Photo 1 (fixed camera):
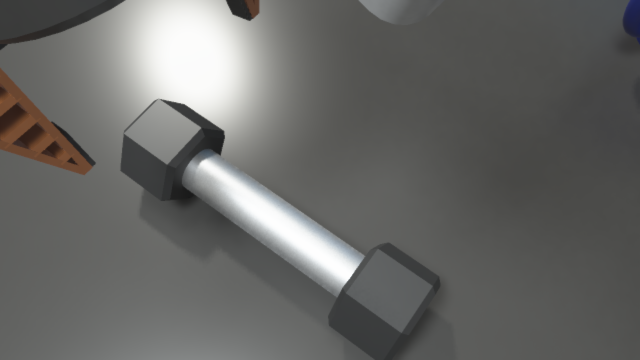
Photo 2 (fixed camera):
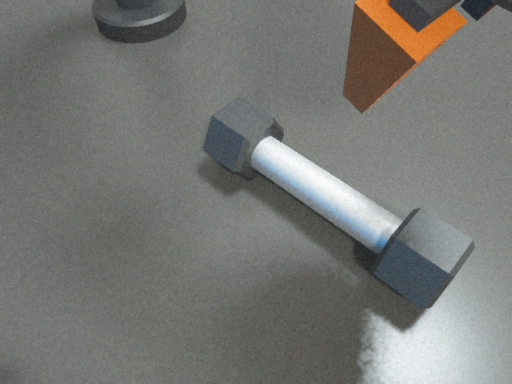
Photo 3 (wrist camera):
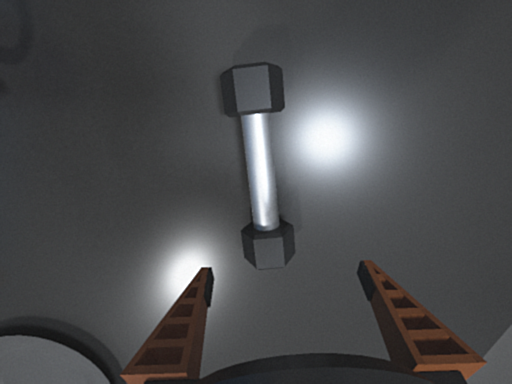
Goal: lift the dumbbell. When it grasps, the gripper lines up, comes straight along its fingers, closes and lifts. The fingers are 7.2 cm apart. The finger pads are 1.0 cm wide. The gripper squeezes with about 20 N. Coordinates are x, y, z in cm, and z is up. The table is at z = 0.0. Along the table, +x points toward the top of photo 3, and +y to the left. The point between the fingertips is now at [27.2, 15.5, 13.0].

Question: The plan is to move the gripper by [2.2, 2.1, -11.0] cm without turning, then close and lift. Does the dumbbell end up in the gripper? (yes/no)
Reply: yes

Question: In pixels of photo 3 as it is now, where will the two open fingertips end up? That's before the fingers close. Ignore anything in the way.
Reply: [209, 179] and [289, 175]

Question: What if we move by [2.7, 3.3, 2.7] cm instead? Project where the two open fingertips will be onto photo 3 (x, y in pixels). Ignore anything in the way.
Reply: [106, 250] and [303, 242]

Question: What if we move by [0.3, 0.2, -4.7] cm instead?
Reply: [221, 228] and [328, 223]

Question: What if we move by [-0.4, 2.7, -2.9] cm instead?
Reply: [177, 250] and [294, 244]

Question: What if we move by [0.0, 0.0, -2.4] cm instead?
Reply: [220, 248] and [342, 243]
